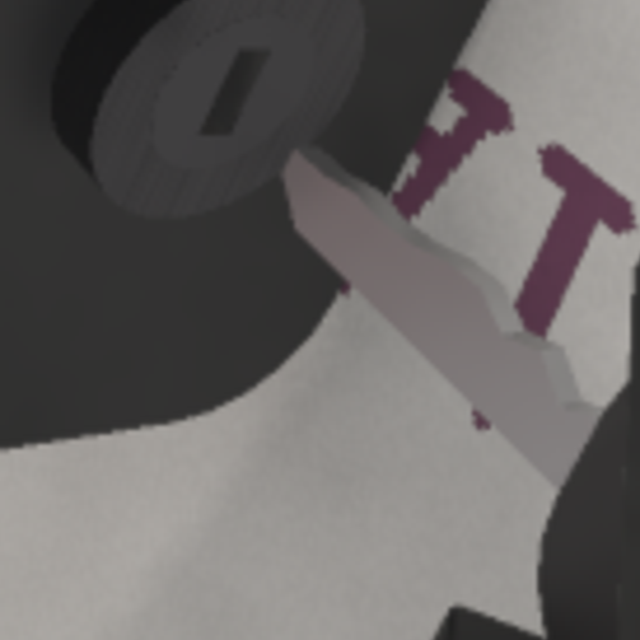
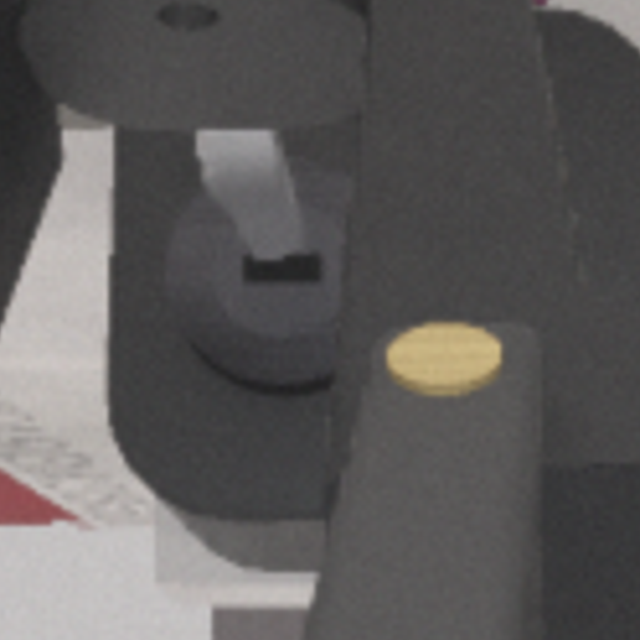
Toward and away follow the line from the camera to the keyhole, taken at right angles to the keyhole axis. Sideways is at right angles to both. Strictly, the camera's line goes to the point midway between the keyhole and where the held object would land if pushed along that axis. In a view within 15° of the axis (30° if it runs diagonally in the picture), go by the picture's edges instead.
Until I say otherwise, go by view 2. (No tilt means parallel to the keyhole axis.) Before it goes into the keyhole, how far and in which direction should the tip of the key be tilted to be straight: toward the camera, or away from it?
3° away from the camera

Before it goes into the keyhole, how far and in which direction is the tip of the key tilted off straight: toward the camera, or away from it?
3° toward the camera
